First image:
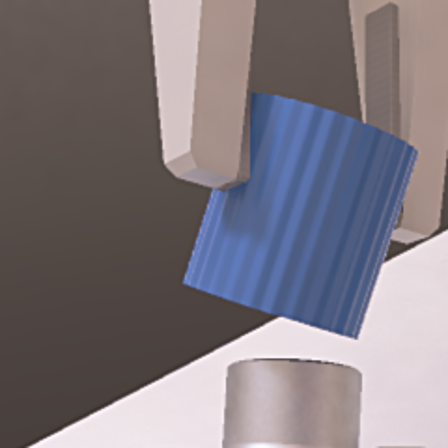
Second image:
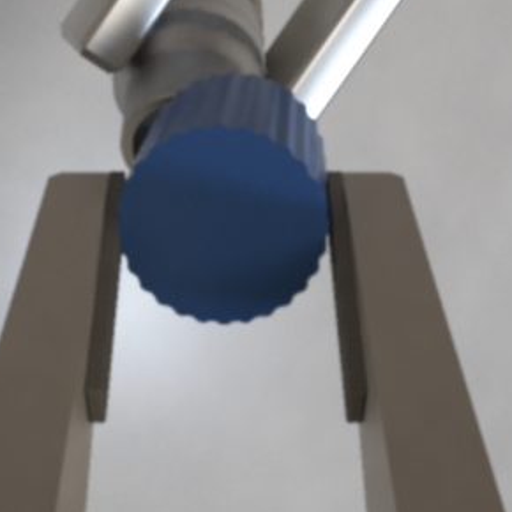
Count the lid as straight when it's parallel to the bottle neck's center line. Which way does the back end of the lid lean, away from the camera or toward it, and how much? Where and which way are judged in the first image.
Toward the camera, 13 degrees.
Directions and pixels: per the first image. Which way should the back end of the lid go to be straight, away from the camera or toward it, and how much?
Away from the camera, 13 degrees.
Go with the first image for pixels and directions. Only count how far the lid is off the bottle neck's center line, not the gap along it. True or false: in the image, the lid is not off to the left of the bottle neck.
False
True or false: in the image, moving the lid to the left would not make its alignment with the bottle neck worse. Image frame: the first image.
False
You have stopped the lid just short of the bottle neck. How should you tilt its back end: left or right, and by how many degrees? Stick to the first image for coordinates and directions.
Left, 15°
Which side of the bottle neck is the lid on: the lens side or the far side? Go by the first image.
the lens side
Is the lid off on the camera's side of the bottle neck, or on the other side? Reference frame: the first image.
the camera's side
